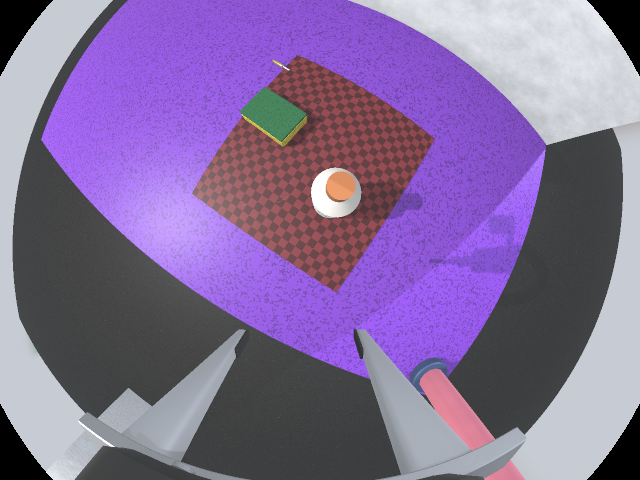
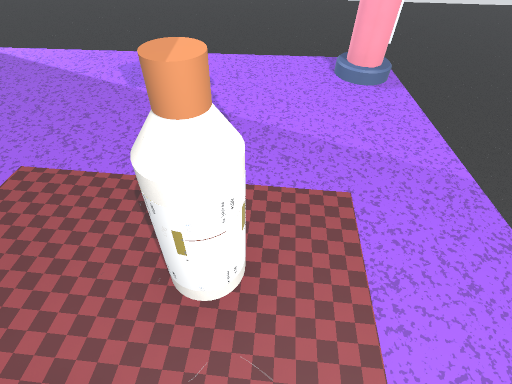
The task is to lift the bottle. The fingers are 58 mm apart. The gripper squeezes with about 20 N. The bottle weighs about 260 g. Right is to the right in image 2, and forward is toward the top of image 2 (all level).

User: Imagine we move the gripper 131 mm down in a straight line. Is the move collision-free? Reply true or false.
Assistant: true
